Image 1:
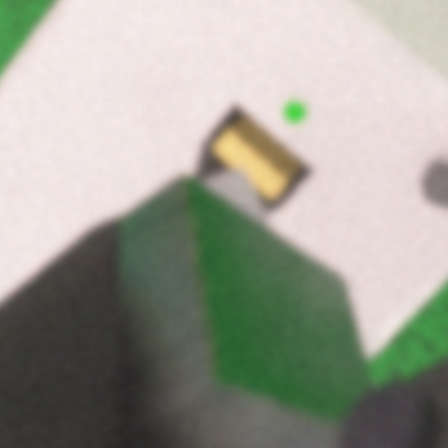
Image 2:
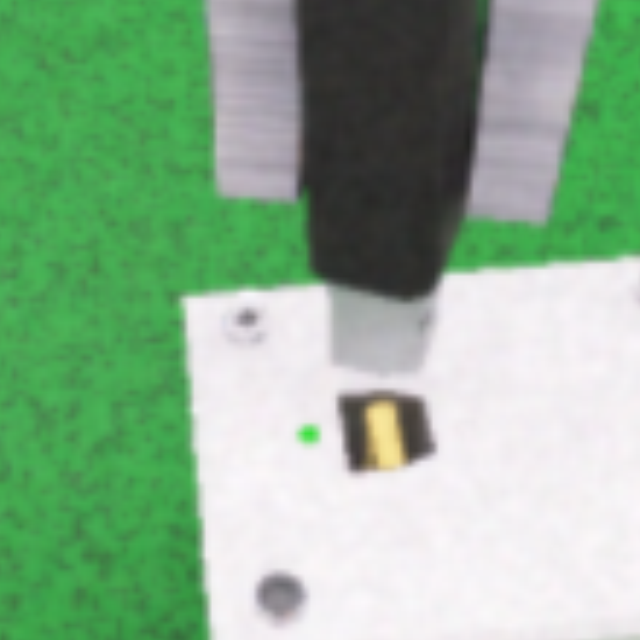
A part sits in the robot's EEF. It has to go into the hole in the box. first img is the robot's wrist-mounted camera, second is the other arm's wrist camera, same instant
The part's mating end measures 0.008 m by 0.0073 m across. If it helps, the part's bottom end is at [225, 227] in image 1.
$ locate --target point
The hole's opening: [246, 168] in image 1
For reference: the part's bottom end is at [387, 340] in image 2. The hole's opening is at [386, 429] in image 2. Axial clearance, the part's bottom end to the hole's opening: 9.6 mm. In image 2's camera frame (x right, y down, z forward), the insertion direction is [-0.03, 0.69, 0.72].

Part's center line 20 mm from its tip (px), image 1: [125, 328]
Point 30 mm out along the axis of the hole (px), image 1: [92, 319]
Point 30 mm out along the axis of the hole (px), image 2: [405, 180]
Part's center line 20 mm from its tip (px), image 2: [388, 166]
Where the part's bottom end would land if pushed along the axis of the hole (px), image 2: [382, 410]
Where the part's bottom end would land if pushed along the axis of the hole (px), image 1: [265, 184]
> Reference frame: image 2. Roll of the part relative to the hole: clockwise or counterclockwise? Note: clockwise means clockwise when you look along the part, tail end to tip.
Clockwise
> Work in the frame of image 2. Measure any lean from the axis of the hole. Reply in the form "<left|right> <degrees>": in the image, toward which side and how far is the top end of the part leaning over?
left 2
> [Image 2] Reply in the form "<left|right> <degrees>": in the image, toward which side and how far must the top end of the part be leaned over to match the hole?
right 2
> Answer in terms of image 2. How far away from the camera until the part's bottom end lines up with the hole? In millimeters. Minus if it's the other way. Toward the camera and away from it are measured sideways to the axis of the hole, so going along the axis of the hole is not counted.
-2
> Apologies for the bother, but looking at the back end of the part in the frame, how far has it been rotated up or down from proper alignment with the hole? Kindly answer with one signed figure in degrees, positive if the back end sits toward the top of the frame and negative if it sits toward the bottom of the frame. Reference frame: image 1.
+2°
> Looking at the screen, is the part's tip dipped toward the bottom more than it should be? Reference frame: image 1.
Yes
